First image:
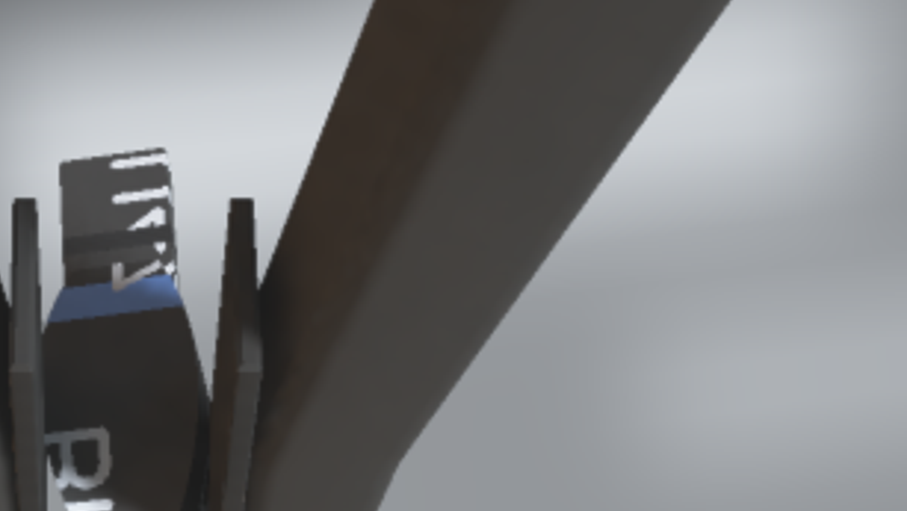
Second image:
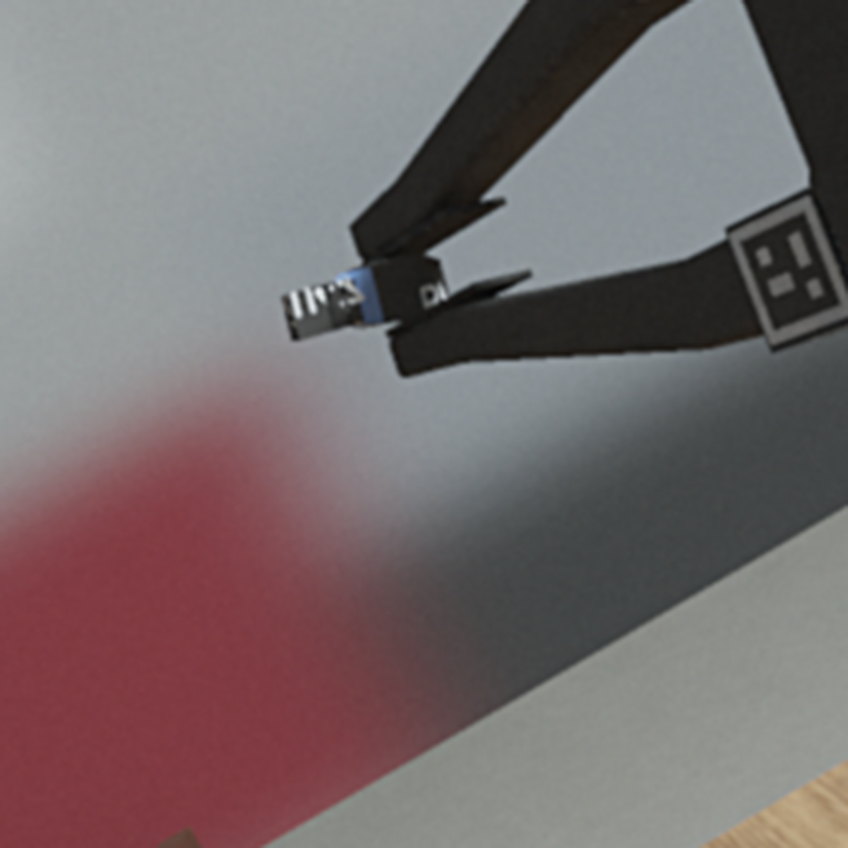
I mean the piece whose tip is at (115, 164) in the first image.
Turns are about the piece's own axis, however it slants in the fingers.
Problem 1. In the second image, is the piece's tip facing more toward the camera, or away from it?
toward

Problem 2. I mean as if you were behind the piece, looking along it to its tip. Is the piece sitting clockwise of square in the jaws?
no

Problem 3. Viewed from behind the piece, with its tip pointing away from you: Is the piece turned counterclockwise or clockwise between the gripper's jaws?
counterclockwise
